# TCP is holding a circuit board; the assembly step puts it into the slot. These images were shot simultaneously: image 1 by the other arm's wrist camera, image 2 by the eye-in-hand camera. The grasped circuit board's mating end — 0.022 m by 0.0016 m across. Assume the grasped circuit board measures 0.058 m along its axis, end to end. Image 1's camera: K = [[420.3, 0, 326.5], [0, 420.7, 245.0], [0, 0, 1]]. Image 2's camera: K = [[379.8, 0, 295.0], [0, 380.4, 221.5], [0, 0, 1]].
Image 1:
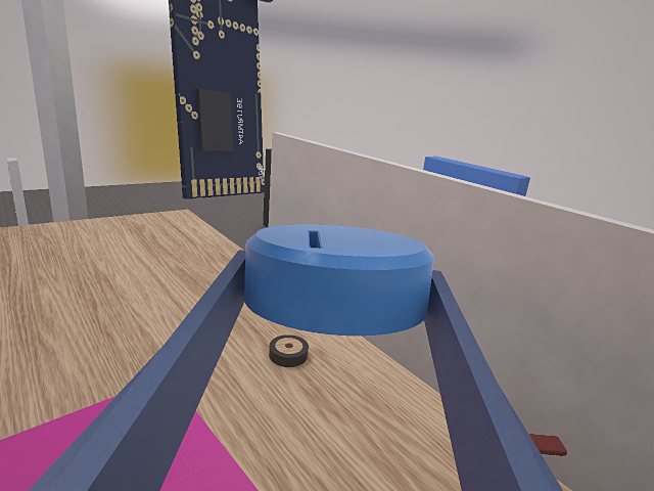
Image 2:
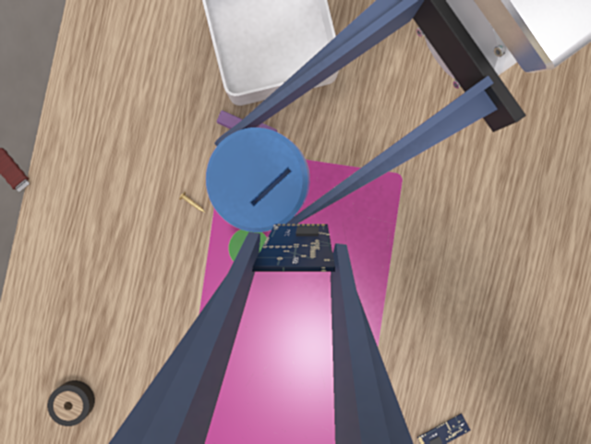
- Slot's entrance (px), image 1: [314, 238]
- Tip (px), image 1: [226, 195]
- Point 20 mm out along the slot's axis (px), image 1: [320, 152]
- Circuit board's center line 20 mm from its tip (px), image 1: [222, 105]
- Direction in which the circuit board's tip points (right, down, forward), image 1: [0.01, 0.98, 0.20]
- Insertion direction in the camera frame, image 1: [-0.07, 0.98, 0.19]
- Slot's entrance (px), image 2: [270, 187]
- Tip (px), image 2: [301, 225]
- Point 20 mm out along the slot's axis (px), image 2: [261, 189]
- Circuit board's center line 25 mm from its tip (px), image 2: [298, 240]
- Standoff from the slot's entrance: 8.7 mm
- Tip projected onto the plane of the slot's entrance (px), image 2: [302, 222]
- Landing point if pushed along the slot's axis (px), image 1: [225, 232]

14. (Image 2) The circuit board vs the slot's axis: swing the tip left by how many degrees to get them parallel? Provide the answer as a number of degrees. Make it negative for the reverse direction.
-3

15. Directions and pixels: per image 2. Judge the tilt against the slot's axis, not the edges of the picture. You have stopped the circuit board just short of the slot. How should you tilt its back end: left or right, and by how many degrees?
Left, 3°

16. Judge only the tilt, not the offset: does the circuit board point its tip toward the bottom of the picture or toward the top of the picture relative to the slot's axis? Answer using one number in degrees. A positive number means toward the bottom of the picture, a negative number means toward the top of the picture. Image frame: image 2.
-3

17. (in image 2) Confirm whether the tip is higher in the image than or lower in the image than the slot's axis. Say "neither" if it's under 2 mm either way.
Lower

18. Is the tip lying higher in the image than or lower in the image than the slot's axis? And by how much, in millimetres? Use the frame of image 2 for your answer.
15.4 mm lower

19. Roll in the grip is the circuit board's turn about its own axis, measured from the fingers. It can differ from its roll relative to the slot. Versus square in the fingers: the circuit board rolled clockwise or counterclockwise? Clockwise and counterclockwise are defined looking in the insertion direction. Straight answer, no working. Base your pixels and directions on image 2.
Counterclockwise

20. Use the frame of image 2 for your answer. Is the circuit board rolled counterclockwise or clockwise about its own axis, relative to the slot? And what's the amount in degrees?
42° clockwise
